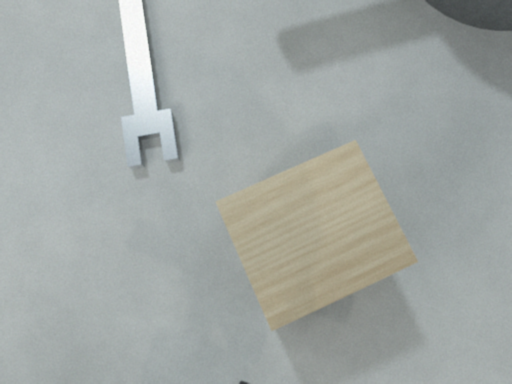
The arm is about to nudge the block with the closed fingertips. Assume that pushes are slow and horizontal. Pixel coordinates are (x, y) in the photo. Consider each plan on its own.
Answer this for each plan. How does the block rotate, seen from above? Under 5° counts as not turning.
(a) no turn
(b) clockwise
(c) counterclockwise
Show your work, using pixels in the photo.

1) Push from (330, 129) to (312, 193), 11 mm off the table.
Center of mass: (307, 234)
Looking along the push, its line passes 1 mm right of the center of mass.
The fingertip meets that side 41° from head-on, so it slides along it, and the force ends up left of the center of mass.
That turns it clockwise.
Answer: b

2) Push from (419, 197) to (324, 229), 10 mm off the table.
Center of mass: (307, 234)
The line of the push goes through the center of mass.
That leaves almost no lever to turn it.
Answer: a

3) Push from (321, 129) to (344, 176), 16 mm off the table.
Center of mass: (307, 234)
Looking along the push, its line passes 37 mm left of the center of mass.
Pushing on the left turns it clockwise.
Answer: b
